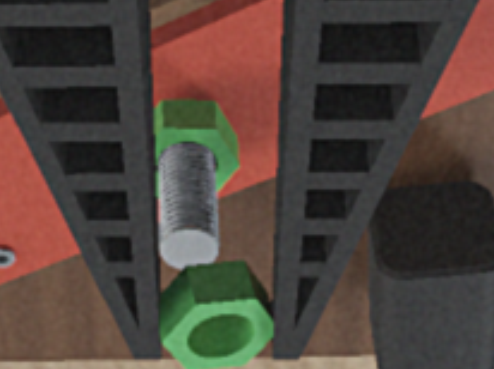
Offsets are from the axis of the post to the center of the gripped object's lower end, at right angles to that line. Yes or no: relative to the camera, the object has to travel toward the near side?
No

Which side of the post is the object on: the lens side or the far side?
the lens side

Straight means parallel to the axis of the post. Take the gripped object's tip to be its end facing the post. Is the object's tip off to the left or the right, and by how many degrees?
The left, 10°

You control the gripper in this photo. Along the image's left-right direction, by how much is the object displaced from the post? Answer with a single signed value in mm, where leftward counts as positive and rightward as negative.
-2.4 mm

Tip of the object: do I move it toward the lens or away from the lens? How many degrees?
Away from the lens, 4°

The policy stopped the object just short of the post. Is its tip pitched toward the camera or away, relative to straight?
Its tip is pitched toward the camera.

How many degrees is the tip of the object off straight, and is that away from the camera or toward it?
4°, toward the camera
